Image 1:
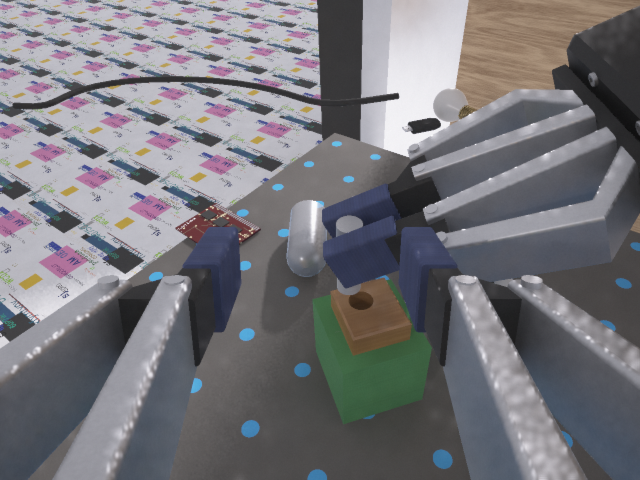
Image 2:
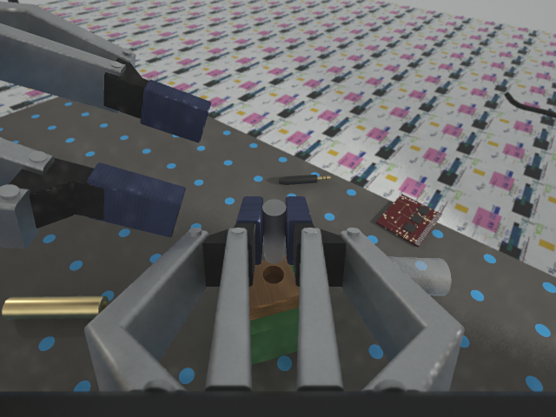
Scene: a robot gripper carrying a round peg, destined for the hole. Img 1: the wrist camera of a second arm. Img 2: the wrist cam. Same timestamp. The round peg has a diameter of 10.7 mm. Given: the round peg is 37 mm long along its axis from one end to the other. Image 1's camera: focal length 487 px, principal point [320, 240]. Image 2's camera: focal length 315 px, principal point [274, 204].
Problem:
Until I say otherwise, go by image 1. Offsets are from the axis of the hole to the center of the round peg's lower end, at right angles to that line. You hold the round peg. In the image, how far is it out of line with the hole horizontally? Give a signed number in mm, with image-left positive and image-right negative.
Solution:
+6 mm
